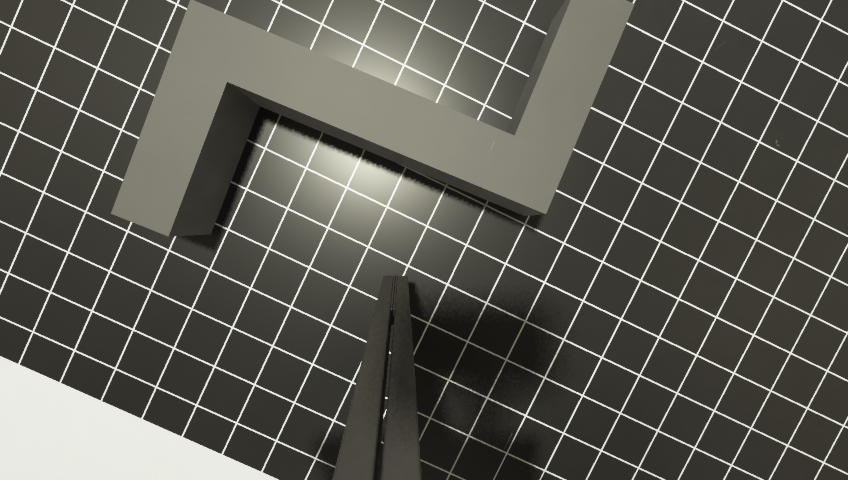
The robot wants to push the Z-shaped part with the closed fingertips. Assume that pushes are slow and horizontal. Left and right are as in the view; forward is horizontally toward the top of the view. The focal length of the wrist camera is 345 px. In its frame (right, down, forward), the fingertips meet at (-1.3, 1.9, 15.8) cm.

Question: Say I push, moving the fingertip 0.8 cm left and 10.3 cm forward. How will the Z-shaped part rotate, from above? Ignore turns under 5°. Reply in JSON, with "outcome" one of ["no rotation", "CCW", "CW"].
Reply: {"outcome": "CCW"}
